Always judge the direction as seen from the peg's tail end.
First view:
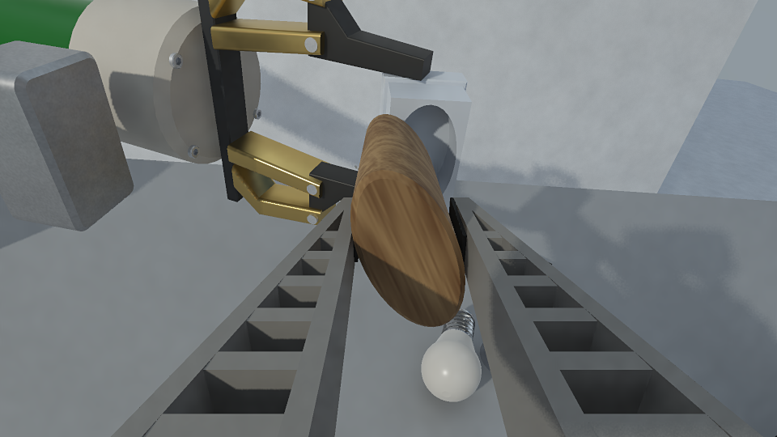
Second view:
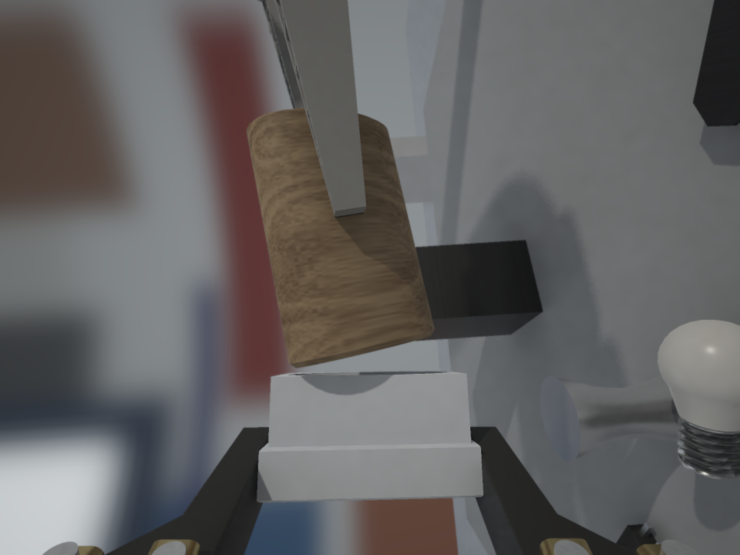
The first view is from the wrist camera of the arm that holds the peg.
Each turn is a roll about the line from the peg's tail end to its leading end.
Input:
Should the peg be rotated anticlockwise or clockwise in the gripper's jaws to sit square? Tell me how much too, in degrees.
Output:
22° clockwise
